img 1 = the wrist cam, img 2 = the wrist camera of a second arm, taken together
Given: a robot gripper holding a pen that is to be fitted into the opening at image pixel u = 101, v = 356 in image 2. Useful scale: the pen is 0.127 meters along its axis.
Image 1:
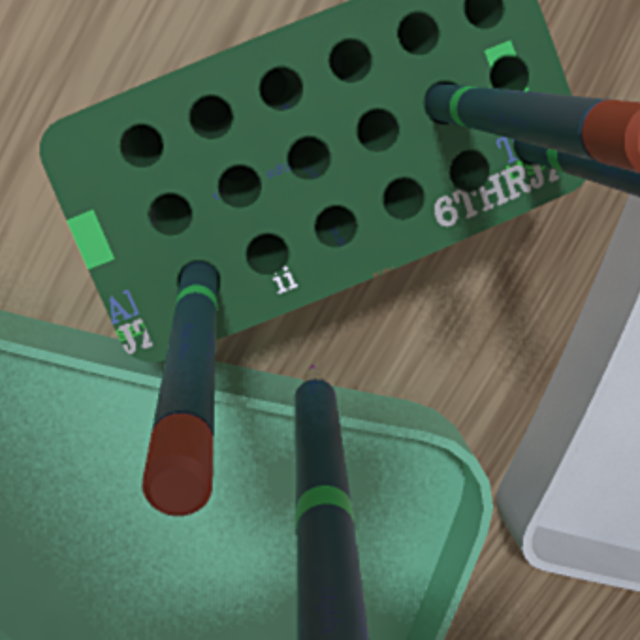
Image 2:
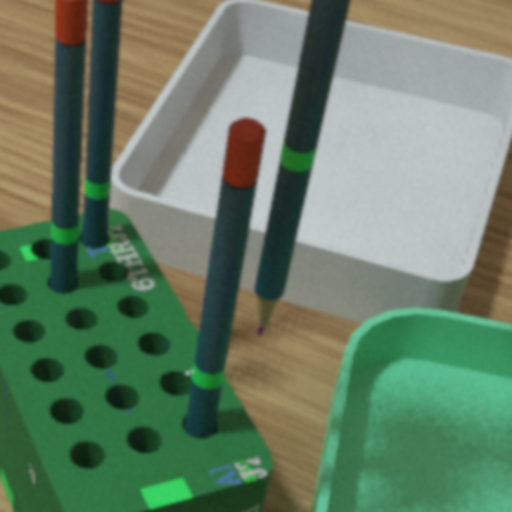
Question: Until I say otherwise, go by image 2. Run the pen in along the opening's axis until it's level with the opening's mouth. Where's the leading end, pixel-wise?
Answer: (254, 362)
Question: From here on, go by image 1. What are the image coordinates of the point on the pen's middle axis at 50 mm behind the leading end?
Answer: (322, 485)
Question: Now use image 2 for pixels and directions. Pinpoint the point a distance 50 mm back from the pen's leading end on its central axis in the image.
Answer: (291, 184)
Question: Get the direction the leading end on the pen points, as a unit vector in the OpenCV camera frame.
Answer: [0.00, 0.63, 0.78]
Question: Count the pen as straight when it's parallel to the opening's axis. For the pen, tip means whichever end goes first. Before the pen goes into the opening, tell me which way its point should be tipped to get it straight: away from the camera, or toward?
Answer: Toward
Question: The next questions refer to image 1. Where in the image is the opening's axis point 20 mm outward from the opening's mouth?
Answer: (320, 170)
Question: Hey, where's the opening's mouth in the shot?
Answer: (309, 158)
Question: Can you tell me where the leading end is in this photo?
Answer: (312, 366)
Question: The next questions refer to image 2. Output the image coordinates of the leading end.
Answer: (259, 335)
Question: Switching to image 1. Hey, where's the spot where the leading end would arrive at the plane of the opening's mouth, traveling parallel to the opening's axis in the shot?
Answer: (307, 350)
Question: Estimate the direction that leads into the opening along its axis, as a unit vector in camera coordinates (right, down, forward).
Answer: [0.00, -0.13, 0.99]
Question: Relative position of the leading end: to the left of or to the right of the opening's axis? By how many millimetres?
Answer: right, 0.5 mm
